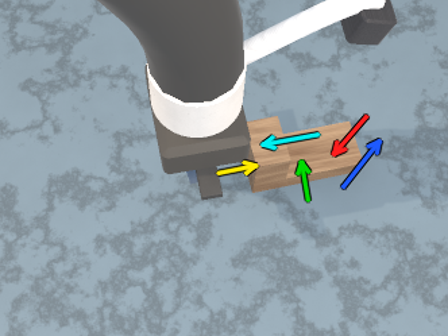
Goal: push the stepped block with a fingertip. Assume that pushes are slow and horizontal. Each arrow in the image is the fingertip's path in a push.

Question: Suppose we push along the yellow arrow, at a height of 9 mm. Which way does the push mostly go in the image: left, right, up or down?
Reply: right

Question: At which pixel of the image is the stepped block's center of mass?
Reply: (288, 154)

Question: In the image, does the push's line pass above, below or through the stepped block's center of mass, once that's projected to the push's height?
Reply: Through it

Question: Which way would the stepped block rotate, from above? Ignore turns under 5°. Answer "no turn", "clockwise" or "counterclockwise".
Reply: no turn
